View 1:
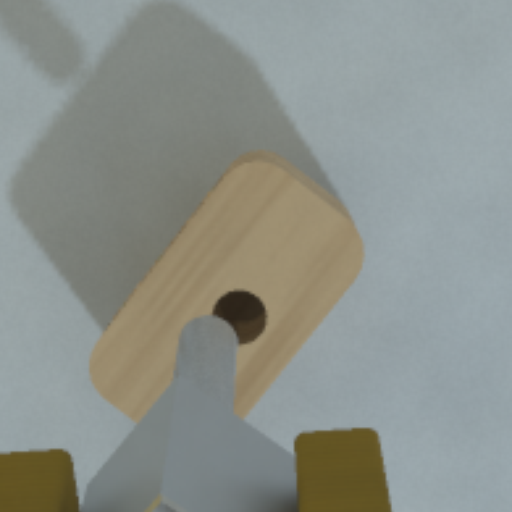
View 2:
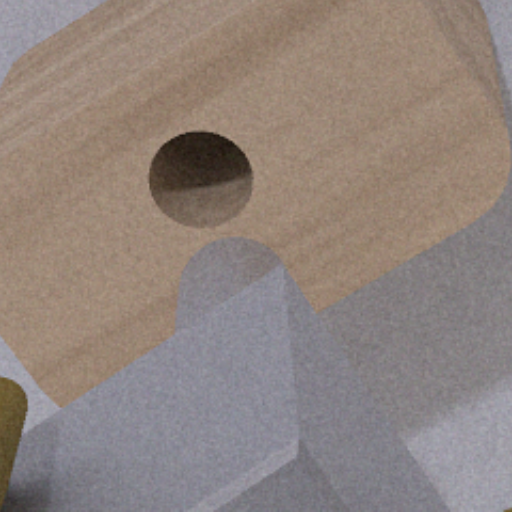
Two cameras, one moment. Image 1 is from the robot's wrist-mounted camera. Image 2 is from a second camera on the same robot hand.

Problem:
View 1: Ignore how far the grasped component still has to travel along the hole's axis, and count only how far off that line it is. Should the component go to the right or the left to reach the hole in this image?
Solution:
The right
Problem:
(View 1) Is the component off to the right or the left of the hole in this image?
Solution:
The left
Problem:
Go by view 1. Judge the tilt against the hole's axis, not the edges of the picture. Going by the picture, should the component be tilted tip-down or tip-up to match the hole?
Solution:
tip-down
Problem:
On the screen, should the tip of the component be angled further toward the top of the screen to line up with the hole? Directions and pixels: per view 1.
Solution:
No
